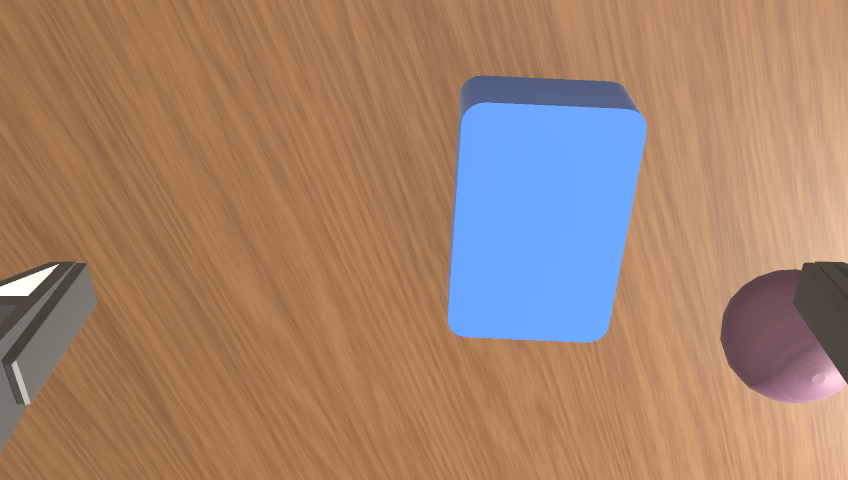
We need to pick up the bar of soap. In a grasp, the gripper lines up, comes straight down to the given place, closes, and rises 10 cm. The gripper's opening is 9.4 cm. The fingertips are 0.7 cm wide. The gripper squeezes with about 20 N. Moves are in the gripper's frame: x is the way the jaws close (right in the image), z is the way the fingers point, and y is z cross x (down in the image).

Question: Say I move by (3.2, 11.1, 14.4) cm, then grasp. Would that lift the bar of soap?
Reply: No

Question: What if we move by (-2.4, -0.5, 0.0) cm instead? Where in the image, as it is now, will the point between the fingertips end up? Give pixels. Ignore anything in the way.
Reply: (254, 247)

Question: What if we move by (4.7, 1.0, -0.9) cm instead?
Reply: (807, 385)
